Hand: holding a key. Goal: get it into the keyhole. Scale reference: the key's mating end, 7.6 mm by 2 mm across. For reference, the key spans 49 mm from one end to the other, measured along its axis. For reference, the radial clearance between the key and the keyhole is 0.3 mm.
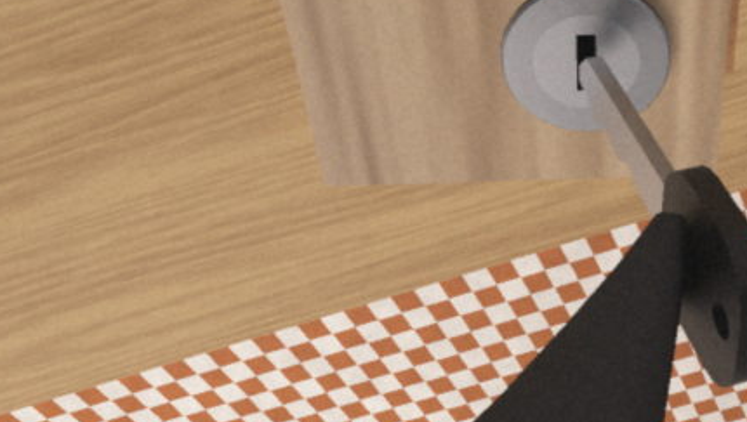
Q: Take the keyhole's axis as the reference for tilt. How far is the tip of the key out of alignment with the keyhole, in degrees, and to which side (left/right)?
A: 15.9 degrees, left
